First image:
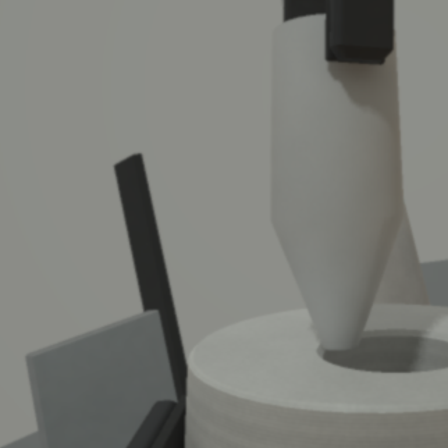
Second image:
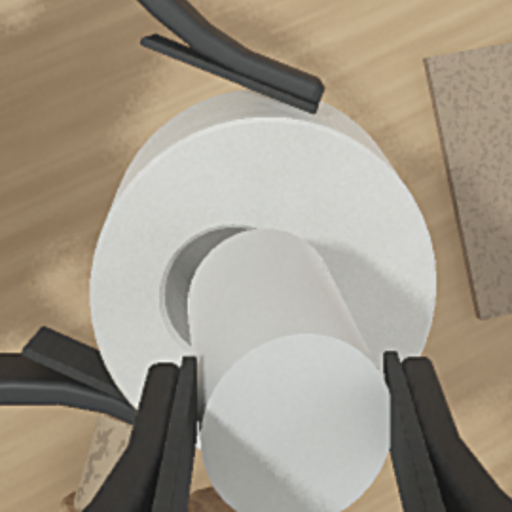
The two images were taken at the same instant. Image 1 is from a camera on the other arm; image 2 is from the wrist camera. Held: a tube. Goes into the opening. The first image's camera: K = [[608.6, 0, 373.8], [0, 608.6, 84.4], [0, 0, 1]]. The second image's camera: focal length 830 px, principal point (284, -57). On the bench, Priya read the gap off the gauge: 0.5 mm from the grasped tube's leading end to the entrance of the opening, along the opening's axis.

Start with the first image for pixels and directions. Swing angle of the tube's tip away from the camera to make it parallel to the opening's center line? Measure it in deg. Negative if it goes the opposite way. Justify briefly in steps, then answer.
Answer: Tip at (340, 346)
50 mm back along its center line: (334, 70)
If it were straight, that would be at (340, 65)
The difference has a component of 4.3 px away from the camera
At about 0.99 px/mm, that's 4.3 / 0.99 = 4.3 mm
Its tail end leans asin(4.3 / 50) = 5° that way, so its tip points toward the camera
So: 5
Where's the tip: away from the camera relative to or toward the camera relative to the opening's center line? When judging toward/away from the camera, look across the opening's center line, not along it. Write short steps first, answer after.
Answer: The first image: tip at (340, 346), opening at (395, 348)
The second image: tip at (246, 248), opening at (231, 295)
Let g be the gap along the axis, d the offset away from the first image's camera, and s the offset to the right in the first image
s ≈ -9.7 mm
In the first image it looks 0.2 mm out along the axis: 0.97 g + 0.25 d + 0.01 s = 0.2
In the second image it looks 3.0 mm across the axis (right is positive): 0.93 d - 0.37 s = 3.0
Solving: g = 0.5 mm, d = -0.6 mm
So: Toward
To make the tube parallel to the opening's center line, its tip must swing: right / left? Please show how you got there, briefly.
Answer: Tip at (340, 346)
50 mm back along its center line: (334, 70)
If it were straight, that would be at (340, 65)
The difference has a component of 7.1 px left
At about 5.24 px/mm, that's 7.1 / 5.24 = 1.4 mm
Its tail end leans asin(1.4 / 50) = 2° that way, so its tip points right
So: Left
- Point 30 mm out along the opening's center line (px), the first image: (393, 175)
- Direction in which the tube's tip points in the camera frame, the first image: [0.04, 0.97, -0.24]
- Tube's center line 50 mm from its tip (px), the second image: (289, 397)
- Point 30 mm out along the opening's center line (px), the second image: (232, 381)
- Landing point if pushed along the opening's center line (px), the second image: (246, 247)
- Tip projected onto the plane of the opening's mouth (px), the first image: (340, 349)
